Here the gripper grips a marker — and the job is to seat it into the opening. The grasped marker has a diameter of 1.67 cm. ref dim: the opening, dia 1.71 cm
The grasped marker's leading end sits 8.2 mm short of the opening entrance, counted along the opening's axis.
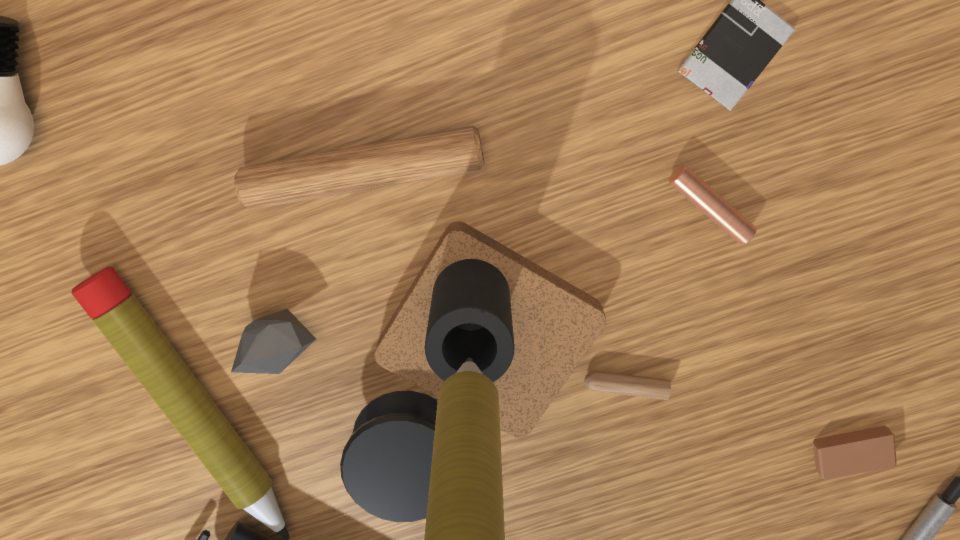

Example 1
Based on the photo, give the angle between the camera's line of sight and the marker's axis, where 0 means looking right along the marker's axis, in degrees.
26
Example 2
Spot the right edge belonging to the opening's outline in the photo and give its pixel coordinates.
(497, 349)
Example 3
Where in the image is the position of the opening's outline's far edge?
(468, 373)
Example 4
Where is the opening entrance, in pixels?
(469, 348)
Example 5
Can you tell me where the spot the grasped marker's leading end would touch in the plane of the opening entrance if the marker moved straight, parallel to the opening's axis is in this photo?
(469, 348)
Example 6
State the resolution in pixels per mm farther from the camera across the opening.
2.9
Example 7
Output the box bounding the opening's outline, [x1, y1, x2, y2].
[442, 323, 497, 373]
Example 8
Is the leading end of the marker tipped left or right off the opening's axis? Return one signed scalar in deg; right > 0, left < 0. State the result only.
0
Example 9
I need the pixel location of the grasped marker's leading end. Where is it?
(469, 360)
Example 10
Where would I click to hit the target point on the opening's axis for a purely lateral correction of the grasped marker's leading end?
(469, 360)
